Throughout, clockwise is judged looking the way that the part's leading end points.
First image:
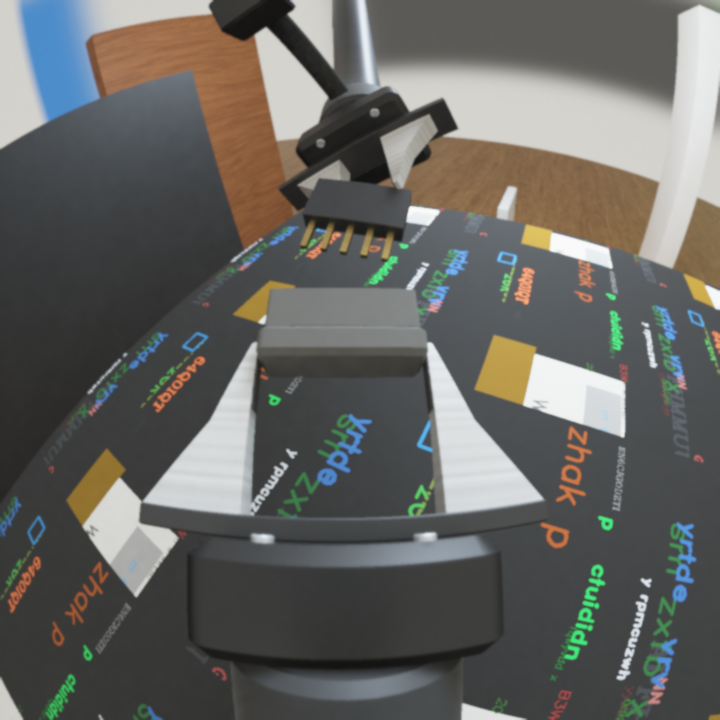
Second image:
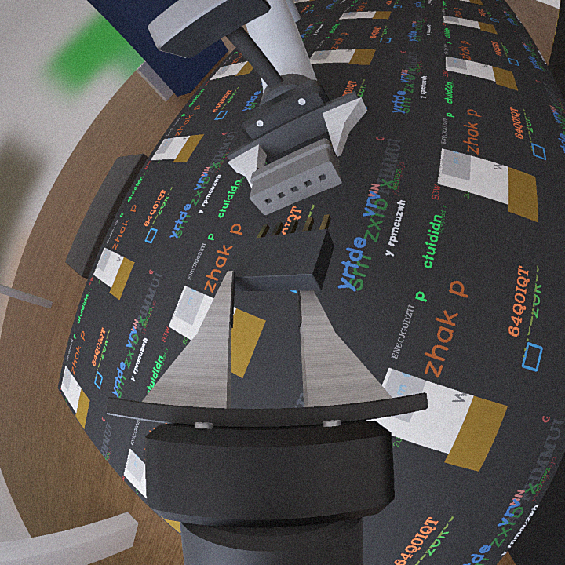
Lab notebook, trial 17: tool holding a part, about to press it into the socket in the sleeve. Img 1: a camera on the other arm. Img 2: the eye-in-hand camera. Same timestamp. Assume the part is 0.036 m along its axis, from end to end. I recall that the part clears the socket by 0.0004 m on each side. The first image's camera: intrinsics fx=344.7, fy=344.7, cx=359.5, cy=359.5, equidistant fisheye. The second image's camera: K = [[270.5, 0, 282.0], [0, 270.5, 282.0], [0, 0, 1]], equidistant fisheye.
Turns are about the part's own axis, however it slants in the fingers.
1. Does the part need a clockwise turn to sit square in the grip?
Yes
